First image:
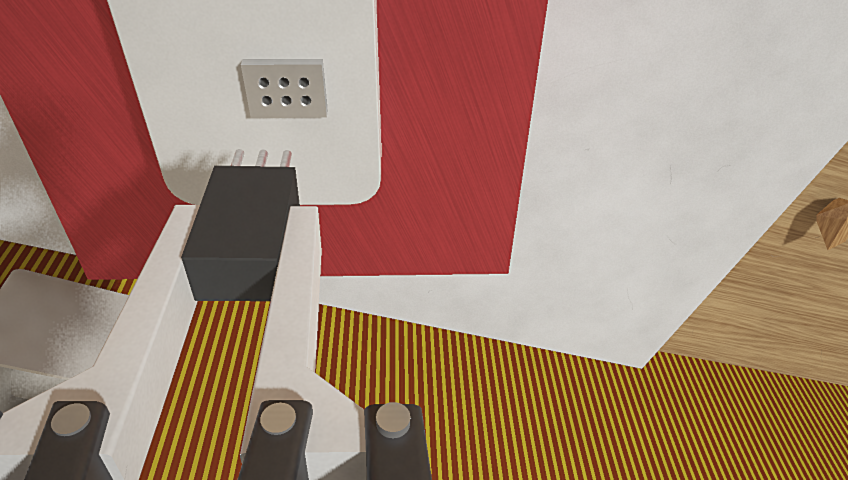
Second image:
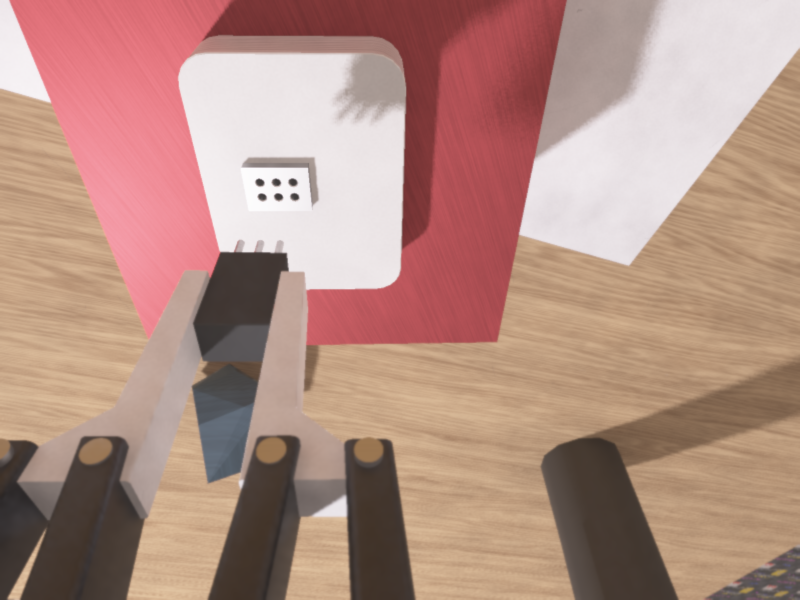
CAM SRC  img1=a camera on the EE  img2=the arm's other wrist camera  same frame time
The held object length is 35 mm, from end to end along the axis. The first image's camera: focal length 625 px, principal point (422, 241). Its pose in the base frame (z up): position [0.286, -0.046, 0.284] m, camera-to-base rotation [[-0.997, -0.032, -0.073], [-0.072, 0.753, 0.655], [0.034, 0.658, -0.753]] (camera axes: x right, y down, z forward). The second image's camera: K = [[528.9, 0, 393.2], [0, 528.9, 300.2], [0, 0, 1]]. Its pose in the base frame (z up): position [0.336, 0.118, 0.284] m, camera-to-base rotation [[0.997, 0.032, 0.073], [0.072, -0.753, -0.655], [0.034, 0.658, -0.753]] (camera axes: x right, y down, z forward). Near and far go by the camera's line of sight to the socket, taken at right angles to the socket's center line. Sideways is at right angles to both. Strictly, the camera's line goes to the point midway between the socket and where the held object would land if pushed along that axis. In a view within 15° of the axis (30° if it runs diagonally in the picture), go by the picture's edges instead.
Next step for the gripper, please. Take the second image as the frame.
It's lined up and straight, so guide it straight in.
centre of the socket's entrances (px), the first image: (285, 92)
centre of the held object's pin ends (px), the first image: (265, 162)
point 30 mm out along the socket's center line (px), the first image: (267, 156)
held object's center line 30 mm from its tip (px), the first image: (239, 259)
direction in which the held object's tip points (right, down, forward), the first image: [-0.03, -0.68, 0.73]
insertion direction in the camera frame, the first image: [-0.03, -0.66, 0.75]
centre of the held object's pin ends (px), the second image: (261, 251)
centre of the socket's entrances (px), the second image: (277, 190)
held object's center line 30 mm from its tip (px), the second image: (241, 326)
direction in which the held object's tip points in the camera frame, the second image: [-0.04, -0.63, 0.77]
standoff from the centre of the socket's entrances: 32.4 mm
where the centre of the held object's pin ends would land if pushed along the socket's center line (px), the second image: (277, 190)
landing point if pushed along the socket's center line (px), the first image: (284, 92)

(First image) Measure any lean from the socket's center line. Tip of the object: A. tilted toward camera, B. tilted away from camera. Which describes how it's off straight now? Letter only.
A

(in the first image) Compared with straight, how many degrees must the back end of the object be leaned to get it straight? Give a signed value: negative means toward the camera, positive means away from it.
-2.0°
